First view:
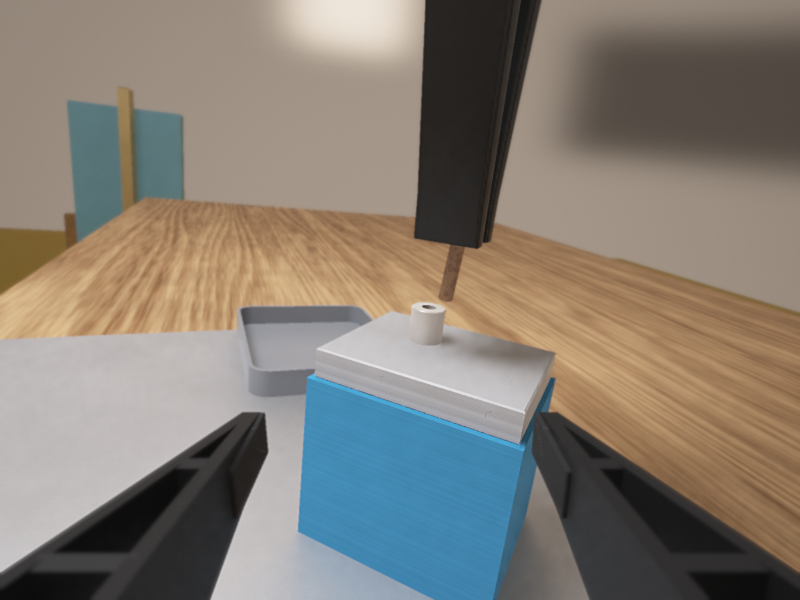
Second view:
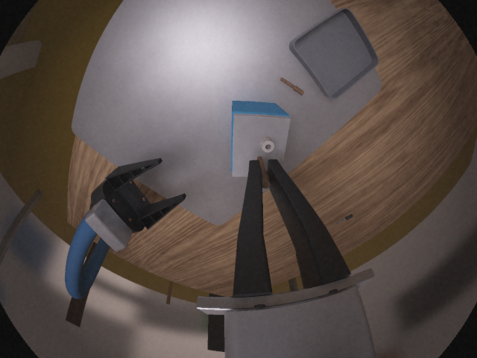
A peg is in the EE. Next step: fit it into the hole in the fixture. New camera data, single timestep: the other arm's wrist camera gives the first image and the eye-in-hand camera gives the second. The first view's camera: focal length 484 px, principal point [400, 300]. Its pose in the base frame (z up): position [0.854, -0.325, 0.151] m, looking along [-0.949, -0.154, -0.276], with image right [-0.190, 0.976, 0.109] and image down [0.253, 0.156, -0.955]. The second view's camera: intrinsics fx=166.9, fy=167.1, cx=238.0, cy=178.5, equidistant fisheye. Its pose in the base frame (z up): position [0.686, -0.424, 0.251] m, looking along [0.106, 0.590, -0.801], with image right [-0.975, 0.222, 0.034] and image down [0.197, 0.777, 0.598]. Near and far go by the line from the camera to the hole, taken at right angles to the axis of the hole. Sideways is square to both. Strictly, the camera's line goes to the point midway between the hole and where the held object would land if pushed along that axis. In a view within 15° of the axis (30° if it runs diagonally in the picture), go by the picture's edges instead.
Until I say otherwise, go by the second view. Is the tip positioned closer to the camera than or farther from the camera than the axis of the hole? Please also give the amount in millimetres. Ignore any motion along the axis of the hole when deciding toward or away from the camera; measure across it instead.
farther, 4.9 mm
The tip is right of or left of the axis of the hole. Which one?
left
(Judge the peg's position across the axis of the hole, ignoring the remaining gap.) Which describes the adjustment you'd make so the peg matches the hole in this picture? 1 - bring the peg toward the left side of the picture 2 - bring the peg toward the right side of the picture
2
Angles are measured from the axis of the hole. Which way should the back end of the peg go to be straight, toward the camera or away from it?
Toward the camera, by 5°.
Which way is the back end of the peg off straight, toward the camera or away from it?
Away from the camera, by 5°.
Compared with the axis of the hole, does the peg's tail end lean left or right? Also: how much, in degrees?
left, 1°
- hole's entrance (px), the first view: [429, 307]
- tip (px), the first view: [445, 300]
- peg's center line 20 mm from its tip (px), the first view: [456, 248]
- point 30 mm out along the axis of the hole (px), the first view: [438, 233]
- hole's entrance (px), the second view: [268, 147]
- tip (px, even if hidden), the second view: [259, 157]
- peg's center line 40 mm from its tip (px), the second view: [265, 184]
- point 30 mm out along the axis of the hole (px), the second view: [274, 161]
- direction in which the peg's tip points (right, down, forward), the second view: [-0.04, -0.66, 0.75]
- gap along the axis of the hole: 7.1 mm
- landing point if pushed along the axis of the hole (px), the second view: [258, 154]
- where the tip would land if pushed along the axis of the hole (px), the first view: [442, 318]
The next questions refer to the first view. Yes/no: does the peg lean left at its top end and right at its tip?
no
